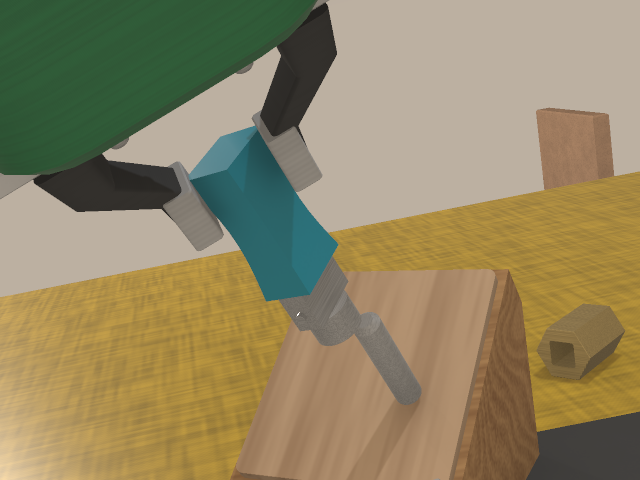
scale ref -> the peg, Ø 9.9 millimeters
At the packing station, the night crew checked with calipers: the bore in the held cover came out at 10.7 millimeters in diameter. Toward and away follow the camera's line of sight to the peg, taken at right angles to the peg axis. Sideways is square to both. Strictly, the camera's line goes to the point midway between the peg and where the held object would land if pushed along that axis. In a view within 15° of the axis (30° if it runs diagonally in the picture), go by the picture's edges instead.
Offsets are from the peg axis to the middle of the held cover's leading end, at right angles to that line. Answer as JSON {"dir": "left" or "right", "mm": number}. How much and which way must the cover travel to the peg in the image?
{"dir": "right", "mm": 8}
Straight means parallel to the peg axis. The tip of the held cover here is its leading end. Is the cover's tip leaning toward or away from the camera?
It's leaning toward the camera.
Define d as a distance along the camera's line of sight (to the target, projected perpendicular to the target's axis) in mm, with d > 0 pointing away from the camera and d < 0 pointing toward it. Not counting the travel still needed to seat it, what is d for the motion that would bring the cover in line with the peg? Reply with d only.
2
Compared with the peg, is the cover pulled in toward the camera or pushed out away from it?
Pulled in
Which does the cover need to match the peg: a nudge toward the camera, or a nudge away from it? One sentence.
It needs a nudge away from the camera.
